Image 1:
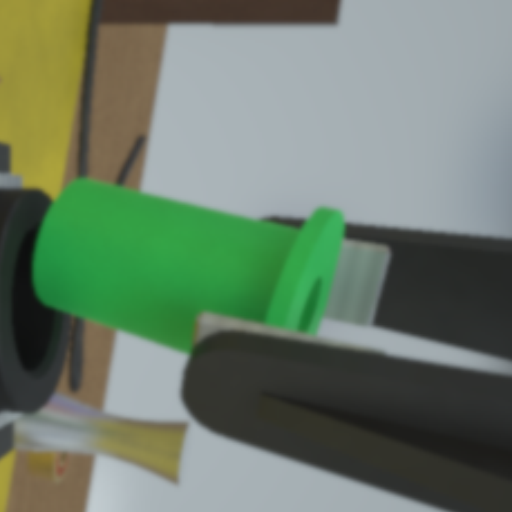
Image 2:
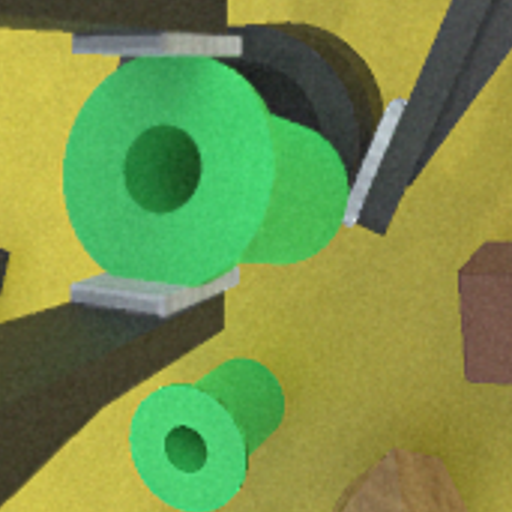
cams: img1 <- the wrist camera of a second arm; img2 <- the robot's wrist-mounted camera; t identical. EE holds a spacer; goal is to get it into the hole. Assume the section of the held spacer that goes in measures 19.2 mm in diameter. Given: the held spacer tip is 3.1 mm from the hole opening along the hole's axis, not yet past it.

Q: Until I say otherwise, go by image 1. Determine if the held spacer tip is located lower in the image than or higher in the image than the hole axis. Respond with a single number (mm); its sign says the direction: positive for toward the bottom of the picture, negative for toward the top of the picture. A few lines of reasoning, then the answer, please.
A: Tip at (68, 242), hole at (40, 300)
Gap along the axis ≈ 3.1 mm
Pushed straight in, it lands at (48, 242)
Its miss has a component of 57.6 px toward the top of the picture
Scale that way ≈ 6.89 px/mm
Offset = 57.6 / 6.89 = 8.4 mm
Answer: -8.4
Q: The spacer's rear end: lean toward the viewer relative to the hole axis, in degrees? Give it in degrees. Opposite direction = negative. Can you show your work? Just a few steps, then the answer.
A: If it were straight, the spacer would be seen about 72° from end-on
It's seen about 65° from end-on
Its rear end leans 72 - 65 = 7° toward the viewer, so its tip points away from the viewer
Answer: 7
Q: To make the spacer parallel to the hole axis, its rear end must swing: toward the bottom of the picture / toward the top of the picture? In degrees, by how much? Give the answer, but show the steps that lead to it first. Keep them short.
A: Tip at (68, 242)
30 mm back along its center line: (281, 306)
If it were straight, that would be at (295, 241)
The difference has a component of 64.8 px toward the bottom of the picture
At about 7.98 px/mm, that's 64.8 / 7.98 = 8.1 mm
Its rear end leans asin(8.1 / 30) = 16° that way, so its tip points toward the top of the picture
Answer: Up, 16°
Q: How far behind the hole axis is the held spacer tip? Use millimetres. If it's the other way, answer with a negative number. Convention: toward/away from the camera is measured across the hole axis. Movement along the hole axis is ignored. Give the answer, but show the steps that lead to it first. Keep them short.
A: Image 1: tip at (68, 242), hole at (40, 300)
Image 2: tip at (279, 193), hole at (241, 140)
Let g be the gap along the axis, d the offset away from image 1's camera, and s the offset downward in image 1
s ≈ -8.4 mm
In image 1 it looks 3.9 mm out along the axis: 0.94 g + 0.34 d + 0.01 s = 3.9
In image 2 it looks -1.3 mm out along the axis: 0.27 g + 0.78 d + 0.57 s = -1.3
Solving: g = 3.0 mm, d = 3.4 mm
Answer: 3.4
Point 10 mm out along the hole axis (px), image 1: (109, 302)
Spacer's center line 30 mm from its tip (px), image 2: (175, 171)
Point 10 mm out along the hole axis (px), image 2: (222, 150)
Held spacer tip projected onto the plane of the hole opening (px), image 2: (284, 189)
